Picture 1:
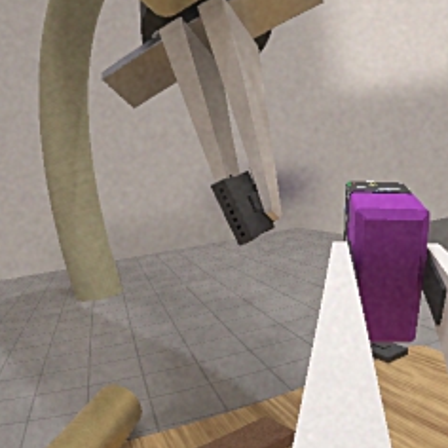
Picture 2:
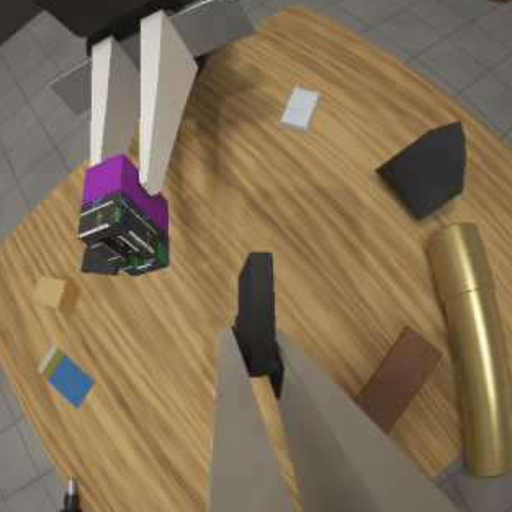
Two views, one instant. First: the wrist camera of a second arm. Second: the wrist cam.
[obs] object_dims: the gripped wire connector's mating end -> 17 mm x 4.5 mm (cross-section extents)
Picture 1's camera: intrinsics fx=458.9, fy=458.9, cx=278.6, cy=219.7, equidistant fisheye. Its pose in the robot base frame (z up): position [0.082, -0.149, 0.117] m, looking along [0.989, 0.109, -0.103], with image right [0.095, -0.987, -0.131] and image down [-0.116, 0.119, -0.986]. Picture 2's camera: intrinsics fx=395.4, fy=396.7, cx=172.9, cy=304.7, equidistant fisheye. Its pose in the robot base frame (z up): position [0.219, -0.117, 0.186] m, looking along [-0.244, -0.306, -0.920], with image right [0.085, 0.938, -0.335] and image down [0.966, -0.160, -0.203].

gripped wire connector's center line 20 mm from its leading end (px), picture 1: (252, 203)

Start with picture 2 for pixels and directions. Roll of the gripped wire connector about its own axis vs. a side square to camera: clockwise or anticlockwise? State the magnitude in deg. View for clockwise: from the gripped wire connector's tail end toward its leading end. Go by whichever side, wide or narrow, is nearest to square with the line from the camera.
clockwise, 10.5 degrees
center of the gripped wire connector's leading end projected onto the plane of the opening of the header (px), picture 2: (245, 212)
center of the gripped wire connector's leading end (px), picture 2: (253, 266)
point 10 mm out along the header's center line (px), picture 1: (367, 224)

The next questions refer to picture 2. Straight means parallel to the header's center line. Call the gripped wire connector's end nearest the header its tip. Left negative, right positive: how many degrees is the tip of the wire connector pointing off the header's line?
3.4°
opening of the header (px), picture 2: (126, 253)

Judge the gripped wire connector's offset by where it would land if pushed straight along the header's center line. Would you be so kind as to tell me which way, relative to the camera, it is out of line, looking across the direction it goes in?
Toward the camera
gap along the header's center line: 13.8 mm
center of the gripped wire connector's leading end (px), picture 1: (231, 212)
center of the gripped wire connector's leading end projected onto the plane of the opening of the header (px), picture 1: (221, 229)
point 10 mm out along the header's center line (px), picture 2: (125, 288)

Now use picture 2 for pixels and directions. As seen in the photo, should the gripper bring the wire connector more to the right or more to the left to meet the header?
It should bring it more to the left.

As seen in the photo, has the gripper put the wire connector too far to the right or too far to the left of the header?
It has put it too far to the right.
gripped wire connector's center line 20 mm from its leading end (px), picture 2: (255, 363)
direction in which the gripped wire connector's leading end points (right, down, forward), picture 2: [0.02, -0.97, 0.23]
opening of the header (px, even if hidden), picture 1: (372, 238)
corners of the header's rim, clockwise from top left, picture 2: (96, 240), (114, 234), (152, 264), (136, 269)

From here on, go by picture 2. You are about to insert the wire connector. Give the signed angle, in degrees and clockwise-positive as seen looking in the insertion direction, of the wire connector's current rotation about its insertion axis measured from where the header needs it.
+27.2°

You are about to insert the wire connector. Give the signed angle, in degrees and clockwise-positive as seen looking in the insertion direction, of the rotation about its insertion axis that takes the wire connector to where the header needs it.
-27.2°

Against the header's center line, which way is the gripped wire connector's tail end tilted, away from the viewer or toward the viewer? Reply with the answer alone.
away
